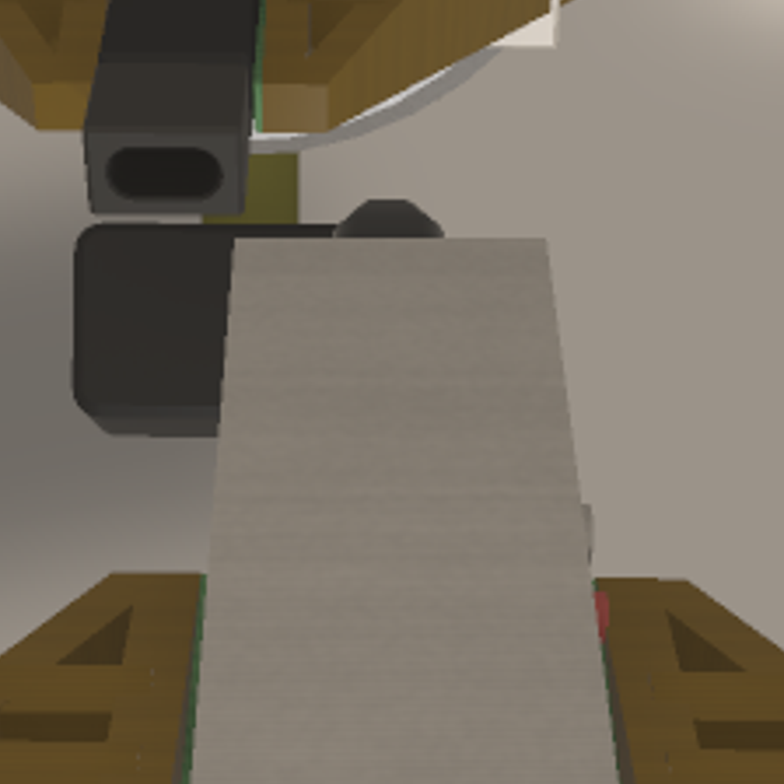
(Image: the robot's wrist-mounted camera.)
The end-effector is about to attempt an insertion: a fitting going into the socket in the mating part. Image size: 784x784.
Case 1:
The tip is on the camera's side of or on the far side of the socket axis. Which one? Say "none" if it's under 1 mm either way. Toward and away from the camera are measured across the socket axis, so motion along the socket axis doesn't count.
camera's side
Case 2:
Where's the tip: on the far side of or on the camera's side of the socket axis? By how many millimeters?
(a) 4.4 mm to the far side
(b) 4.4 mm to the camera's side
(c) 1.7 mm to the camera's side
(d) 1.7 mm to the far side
c
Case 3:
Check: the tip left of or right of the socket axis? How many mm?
right, 15.6 mm
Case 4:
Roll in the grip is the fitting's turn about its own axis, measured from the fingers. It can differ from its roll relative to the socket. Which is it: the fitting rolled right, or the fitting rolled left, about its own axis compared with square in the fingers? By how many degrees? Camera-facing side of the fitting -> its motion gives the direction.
0°
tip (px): (387, 211)
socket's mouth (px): (163, 174)
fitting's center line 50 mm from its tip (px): (400, 745)
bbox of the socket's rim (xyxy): [108, 149, 219, 198]
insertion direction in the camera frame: [0.02, -0.69, 0.73]
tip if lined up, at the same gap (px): (157, 215)
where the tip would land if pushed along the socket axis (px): (387, 170)
